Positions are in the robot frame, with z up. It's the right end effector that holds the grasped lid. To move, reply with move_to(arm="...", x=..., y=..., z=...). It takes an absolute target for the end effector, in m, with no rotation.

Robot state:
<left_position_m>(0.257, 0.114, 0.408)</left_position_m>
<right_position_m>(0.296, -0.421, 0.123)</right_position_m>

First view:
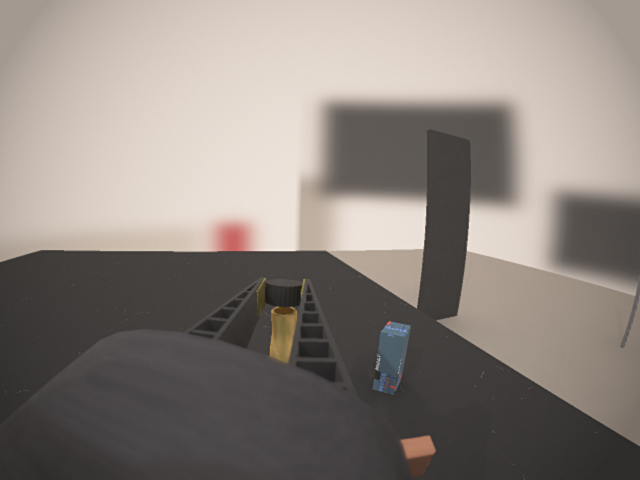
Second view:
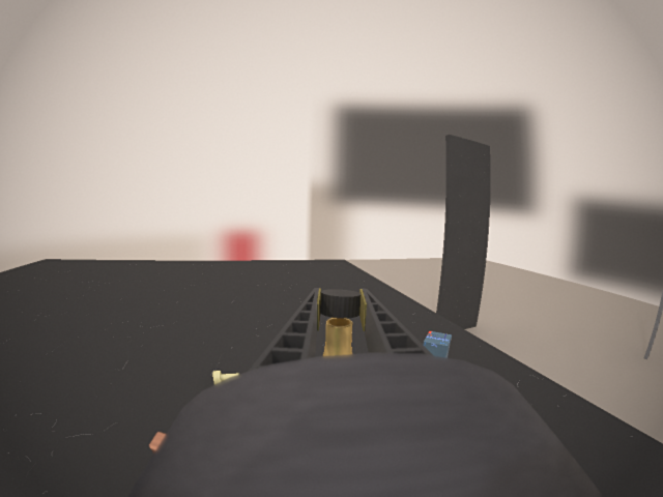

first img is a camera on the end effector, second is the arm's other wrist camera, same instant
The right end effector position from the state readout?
(0.296, -0.421, 0.123)
